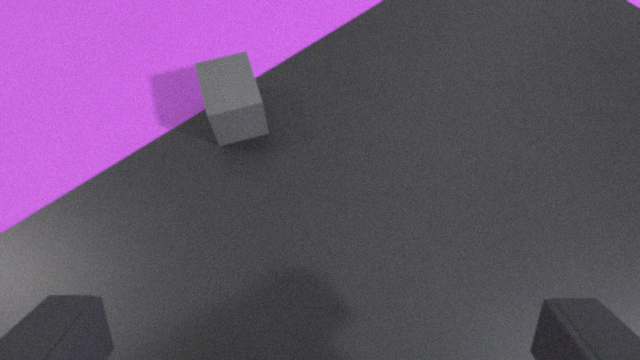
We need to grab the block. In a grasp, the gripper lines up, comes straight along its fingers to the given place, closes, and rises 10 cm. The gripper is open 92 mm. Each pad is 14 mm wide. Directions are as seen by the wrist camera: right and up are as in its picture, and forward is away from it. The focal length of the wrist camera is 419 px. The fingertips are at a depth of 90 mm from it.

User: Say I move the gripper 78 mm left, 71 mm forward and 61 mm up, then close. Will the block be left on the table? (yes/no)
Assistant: yes

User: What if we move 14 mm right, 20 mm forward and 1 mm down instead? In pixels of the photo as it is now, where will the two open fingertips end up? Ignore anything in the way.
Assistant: (199, 302) and (549, 304)

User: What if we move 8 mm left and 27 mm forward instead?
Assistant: (128, 289) and (456, 291)

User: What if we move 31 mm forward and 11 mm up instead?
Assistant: (162, 247) and (480, 248)

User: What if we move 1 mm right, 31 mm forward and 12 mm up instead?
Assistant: (167, 245) and (485, 247)
